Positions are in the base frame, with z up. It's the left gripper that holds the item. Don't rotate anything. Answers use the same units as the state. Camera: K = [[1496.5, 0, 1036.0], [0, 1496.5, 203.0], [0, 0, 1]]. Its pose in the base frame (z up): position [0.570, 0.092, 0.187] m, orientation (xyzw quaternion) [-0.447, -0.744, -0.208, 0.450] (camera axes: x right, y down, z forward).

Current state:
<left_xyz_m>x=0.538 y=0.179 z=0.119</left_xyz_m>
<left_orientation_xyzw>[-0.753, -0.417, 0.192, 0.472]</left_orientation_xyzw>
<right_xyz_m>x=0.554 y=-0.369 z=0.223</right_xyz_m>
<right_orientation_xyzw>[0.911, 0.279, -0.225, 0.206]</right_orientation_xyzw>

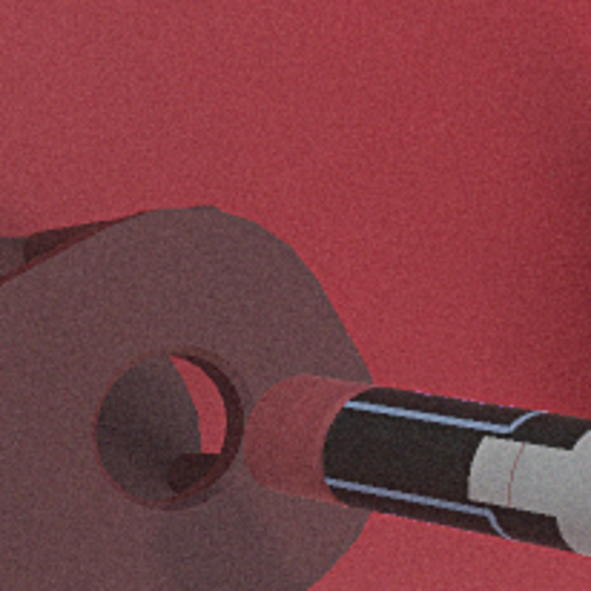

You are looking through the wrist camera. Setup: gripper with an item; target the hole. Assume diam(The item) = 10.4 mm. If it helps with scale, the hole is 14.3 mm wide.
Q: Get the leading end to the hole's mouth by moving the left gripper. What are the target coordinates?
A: x=0.537 y=0.180 z=0.098

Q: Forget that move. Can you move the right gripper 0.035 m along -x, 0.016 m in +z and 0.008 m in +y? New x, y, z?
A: x=0.519 y=-0.361 z=0.239
